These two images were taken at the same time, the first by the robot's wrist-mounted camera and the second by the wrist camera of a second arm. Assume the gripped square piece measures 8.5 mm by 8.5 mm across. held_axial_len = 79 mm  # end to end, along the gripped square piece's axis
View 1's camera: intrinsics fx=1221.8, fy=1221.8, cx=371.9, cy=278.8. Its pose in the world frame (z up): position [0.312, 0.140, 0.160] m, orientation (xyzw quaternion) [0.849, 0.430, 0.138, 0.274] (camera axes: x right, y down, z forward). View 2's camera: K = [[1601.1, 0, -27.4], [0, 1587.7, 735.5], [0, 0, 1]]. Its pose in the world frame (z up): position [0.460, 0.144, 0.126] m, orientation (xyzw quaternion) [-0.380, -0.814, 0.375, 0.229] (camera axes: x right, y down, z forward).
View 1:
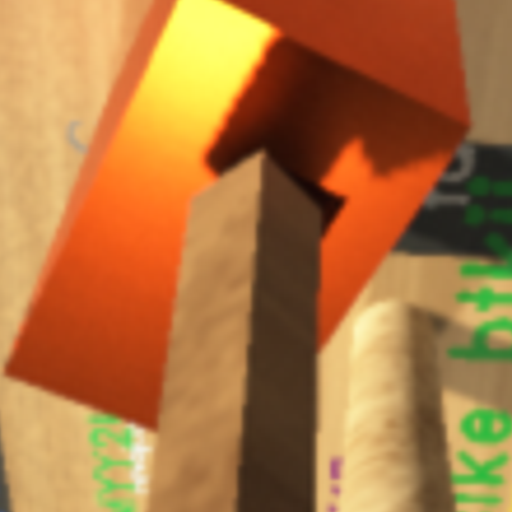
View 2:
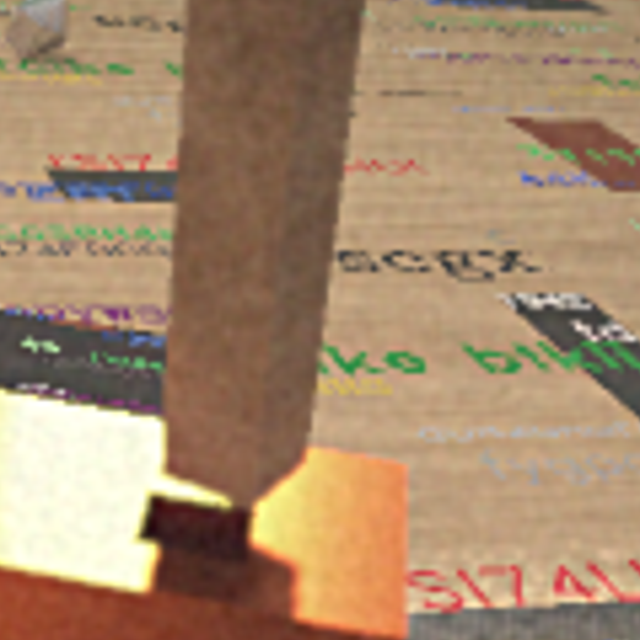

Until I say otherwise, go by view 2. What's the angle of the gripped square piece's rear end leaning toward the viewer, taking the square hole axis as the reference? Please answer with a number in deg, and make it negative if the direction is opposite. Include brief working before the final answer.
If it were straight, the gripped square piece would be seen about 63° from end-on
It's seen about 58° from end-on
Its rear end leans 63 - 58 = 5° toward the viewer, so its tip points away from the viewer
=> 5
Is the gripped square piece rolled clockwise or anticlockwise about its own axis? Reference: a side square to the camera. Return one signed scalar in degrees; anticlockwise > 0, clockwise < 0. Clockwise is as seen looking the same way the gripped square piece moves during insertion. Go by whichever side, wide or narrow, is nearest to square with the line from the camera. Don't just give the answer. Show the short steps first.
Across its tip, its midline runs from (187, 454) to (280, 486)
Square to the camera, that would run from (179, 466) to (287, 473)
So it's rolled about 28° clockwise
=> -28
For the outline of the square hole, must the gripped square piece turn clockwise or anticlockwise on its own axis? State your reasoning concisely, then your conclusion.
Across its tip, its midline runs from (187, 454) to (280, 486)
Matched to the square hole, that would run from (180, 465) to (286, 475)
So it's rolled about 25° clockwise
=> Anticlockwise
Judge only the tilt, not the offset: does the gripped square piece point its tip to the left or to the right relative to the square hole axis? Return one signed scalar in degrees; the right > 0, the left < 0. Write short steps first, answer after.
Tip at (233, 470)
30 mm back along its center line: (268, 90)
If it were straight, that would be at (315, 83)
The difference has a component of 44.4 px to the left
At about 14.84 px/mm, that's 44.4 / 14.84 = 3.0 mm
Its rear end leans asin(3.0 / 30) = 6° that way, so its tip points to the right
=> 6
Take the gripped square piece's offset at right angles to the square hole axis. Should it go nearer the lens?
Yes
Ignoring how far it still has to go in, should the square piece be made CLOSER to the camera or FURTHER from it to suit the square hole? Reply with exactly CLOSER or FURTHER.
CLOSER
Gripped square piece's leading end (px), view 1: (256, 203)
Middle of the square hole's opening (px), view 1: (284, 214)
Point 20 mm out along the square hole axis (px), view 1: (270, 345)
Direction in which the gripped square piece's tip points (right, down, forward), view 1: [-0.02, -0.68, 0.73]
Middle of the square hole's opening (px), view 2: (196, 525)
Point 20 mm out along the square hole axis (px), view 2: (244, 286)
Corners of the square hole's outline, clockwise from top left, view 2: (147, 488), (258, 508), (249, 564), (132, 542)
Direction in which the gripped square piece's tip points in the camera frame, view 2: [0.03, 0.75, 0.66]
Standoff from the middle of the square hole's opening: 3.5 mm
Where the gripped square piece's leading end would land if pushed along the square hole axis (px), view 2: (225, 508)
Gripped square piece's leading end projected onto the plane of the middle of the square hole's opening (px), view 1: (259, 183)
